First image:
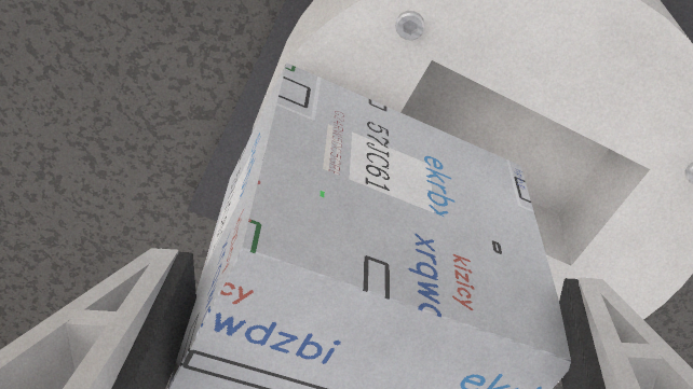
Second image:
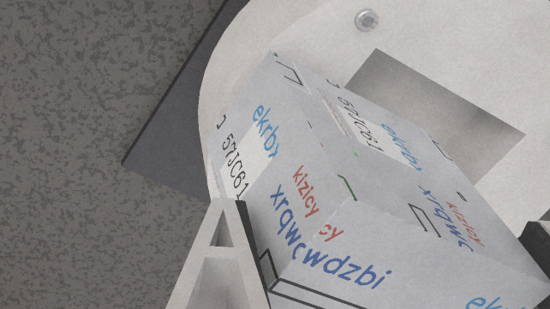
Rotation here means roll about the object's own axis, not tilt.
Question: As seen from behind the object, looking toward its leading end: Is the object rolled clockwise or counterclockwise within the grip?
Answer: clockwise
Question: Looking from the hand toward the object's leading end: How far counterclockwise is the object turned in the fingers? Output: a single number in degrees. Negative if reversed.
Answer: -23
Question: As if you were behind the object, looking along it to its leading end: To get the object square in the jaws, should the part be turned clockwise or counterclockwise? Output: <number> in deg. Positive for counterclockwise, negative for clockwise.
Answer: 23
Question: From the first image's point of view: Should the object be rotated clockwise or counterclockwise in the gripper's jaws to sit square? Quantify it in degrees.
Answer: counterclockwise, 23 degrees
